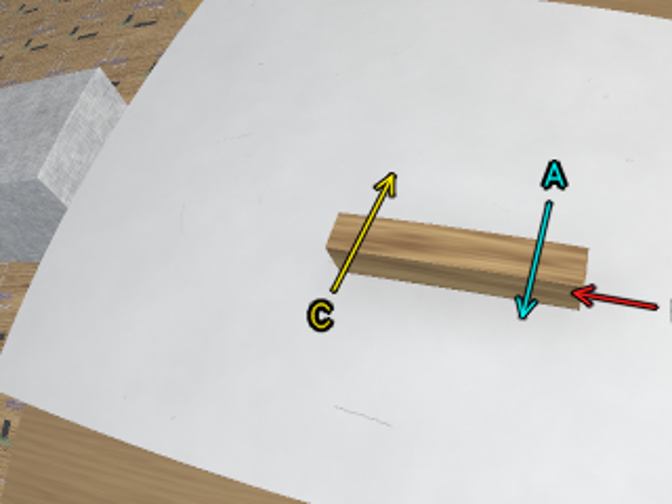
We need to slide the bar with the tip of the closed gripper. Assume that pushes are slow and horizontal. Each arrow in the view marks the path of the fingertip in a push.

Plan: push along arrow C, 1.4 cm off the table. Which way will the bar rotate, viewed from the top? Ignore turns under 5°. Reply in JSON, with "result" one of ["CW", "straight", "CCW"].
{"result": "CW"}
